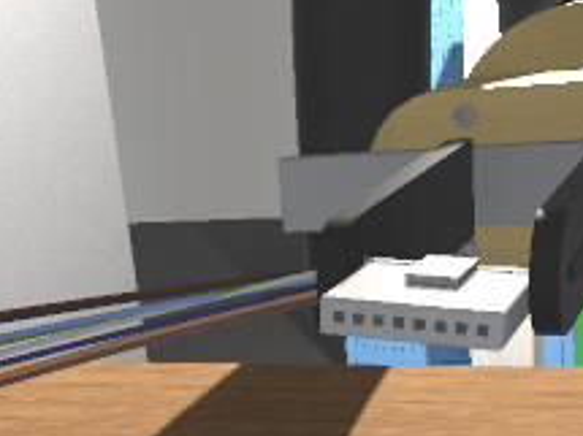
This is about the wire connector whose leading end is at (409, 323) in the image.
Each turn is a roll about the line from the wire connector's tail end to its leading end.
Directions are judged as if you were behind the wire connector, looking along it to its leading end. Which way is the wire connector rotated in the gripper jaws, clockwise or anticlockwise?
anticlockwise
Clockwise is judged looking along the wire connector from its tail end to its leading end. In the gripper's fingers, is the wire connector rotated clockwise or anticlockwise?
anticlockwise
